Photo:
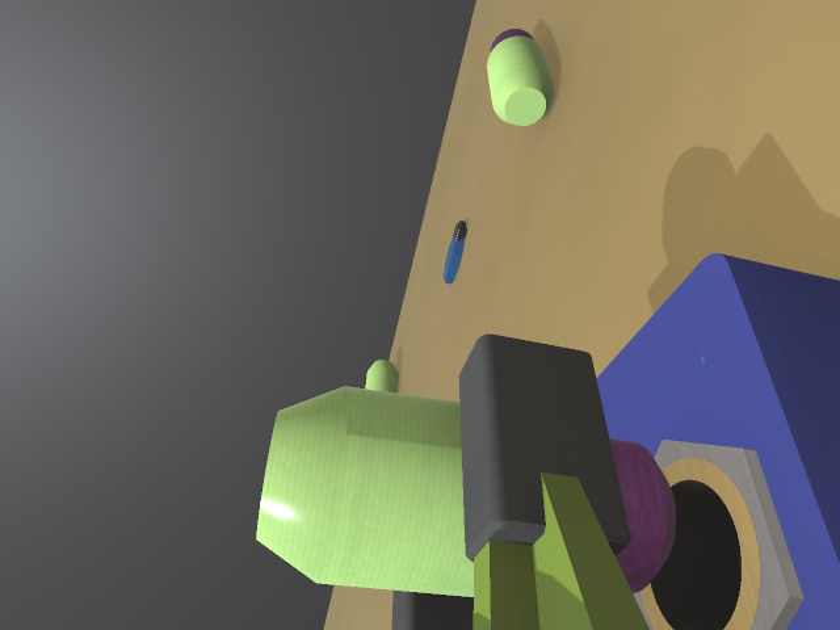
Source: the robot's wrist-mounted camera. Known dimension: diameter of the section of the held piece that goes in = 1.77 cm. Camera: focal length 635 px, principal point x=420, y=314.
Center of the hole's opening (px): x=689, y=557
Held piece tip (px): x=647, y=516
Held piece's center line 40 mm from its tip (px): x=321, y=479
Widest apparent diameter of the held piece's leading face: 105 px
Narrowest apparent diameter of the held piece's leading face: 53 px
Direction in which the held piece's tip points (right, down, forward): [0.98, 0.15, 0.15]
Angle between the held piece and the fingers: 90.0°
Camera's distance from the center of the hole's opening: 8.7 cm
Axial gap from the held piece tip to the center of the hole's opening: 4 mm
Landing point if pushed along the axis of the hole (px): x=679, y=521
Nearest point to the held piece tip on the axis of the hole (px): x=656, y=553
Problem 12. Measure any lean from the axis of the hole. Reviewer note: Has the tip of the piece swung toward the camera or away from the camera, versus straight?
The tip has swung 2.2° toward the camera.
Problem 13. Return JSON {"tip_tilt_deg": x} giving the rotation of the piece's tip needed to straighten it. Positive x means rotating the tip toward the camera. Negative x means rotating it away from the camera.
{"tip_tilt_deg": -2.2}
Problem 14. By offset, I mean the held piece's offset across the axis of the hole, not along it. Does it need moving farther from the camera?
No.
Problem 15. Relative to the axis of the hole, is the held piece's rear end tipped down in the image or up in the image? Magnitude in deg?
Down, 1.1°
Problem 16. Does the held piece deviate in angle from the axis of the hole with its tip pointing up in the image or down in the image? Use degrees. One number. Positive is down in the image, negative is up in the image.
-1.1
